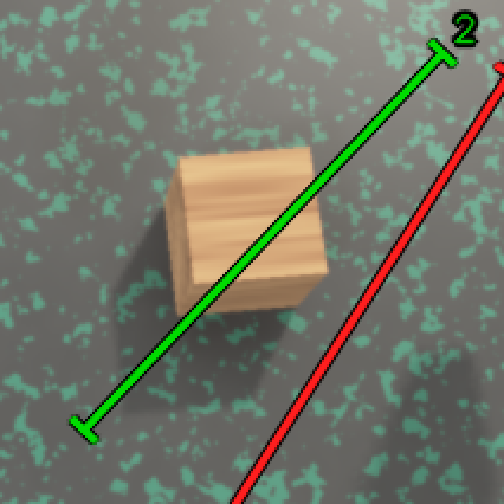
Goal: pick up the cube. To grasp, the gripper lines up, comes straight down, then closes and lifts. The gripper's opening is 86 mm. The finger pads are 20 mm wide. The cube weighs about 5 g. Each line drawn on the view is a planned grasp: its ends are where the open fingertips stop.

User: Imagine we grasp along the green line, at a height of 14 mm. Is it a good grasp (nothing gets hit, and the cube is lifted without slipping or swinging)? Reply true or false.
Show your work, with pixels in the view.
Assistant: Open fingertips: (83, 430) and (442, 53)
Way in: clear.
The fingers overlap it by 7 mm from their tips.
Width at the pads: 28 mm
Once gripped, the pads press on it head-on.
Weight: about 5 g
Center of mass: (240, 235), 3 mm horizontally from the middle of where it's gripped
The pads can hold that.
Answer: true
